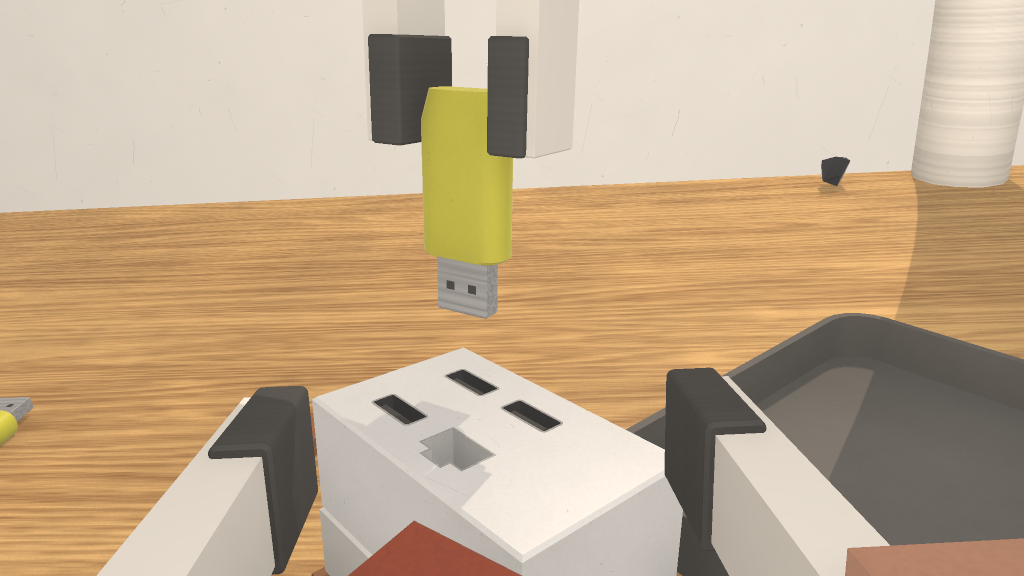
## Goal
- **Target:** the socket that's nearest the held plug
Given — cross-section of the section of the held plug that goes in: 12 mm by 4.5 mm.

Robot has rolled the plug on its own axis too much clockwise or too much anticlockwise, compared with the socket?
anticlockwise
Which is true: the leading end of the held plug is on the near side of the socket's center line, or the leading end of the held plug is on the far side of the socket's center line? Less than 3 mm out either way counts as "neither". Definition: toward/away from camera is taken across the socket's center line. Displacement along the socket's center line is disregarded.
near side
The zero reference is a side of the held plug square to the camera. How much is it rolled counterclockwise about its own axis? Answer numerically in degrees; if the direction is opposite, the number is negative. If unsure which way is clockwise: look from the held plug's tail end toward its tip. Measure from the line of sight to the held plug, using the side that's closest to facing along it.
-34
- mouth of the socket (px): [471, 382]
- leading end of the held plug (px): [467, 310]
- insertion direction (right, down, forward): [-0.01, 0.94, 0.33]
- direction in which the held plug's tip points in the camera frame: [-0.02, 0.94, 0.34]
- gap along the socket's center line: 18.5 mm
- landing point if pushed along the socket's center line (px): [468, 390]
